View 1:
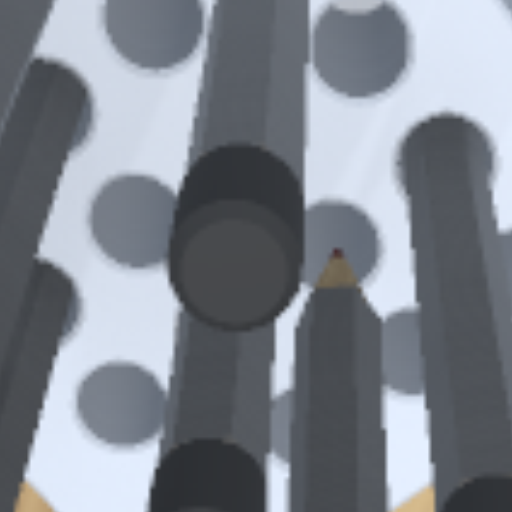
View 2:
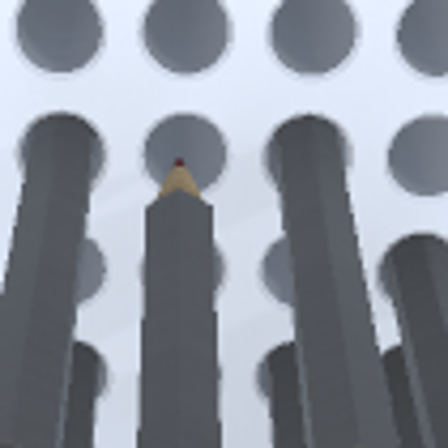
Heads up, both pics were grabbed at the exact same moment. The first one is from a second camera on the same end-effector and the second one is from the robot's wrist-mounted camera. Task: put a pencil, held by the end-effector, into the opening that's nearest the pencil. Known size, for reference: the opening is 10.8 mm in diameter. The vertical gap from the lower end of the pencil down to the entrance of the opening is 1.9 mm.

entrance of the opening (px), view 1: [332, 250]
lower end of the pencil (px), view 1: [337, 252]
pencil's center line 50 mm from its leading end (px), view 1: [337, 443]
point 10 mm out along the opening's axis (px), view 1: [332, 282]
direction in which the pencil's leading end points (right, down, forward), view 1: [0.00, -0.57, 0.82]
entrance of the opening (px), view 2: [184, 157]
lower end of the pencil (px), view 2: [179, 162]
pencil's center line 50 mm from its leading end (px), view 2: [179, 329]
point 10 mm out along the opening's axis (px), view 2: [184, 185]
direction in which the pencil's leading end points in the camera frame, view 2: [0.00, -0.57, 0.82]
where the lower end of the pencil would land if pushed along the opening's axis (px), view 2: [179, 156]
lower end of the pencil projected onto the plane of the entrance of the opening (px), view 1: [337, 246]
